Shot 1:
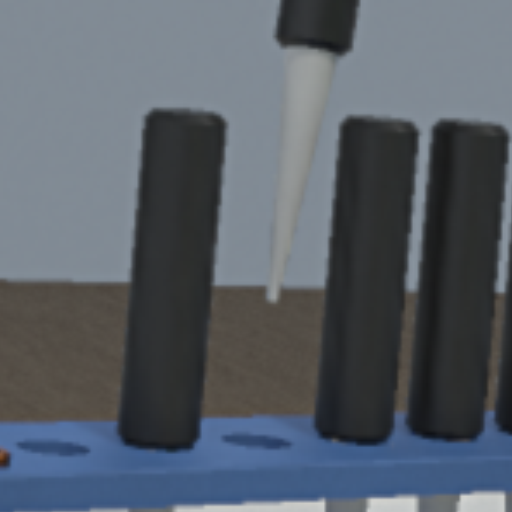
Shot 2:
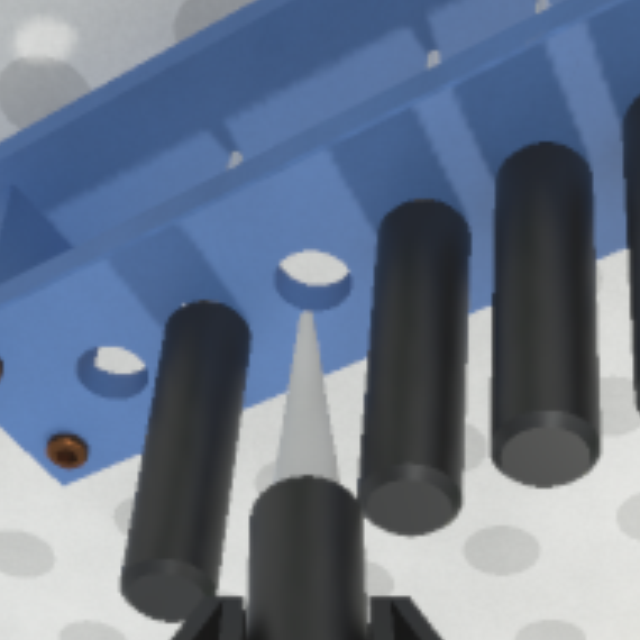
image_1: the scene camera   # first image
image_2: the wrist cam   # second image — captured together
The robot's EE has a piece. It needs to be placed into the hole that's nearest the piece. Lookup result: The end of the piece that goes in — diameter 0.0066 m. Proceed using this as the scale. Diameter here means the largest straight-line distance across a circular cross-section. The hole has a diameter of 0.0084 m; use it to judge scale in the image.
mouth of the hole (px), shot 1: (256, 441)
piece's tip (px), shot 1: (271, 300)
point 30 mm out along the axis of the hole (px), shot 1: (279, 185)
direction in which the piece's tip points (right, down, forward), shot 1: [-0.16, 0.97, -0.16]
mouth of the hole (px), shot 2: (313, 281)
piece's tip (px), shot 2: (306, 316)
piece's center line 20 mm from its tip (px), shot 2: (306, 440)
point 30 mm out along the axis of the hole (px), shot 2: (290, 489)
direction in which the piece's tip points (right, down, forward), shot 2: [0.00, -0.69, 0.72]
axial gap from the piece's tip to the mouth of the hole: 0.0153 m
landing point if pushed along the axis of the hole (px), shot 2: (317, 215)
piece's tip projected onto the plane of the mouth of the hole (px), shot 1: (260, 428)
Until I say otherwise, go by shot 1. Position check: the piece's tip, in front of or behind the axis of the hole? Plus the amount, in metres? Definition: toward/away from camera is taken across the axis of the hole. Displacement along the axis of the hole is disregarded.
behind, 0.0090 m
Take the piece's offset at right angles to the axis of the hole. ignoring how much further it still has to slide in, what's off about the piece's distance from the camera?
it's too far
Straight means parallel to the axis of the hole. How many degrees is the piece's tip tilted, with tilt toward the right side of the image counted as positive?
-4°
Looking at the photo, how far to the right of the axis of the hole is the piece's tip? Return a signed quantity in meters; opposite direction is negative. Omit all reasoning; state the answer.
0.0003
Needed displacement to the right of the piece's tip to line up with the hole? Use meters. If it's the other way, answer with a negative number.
-0.0003
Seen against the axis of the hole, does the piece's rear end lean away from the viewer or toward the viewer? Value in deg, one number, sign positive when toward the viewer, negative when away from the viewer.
-10
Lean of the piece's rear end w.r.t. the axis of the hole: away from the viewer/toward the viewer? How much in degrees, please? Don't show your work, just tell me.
away, 10°
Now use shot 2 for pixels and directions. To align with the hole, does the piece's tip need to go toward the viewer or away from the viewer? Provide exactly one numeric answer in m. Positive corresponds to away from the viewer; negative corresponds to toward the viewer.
0.0090
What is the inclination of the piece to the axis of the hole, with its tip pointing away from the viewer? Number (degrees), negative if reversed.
10
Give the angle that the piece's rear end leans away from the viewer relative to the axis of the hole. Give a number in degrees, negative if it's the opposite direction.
-10
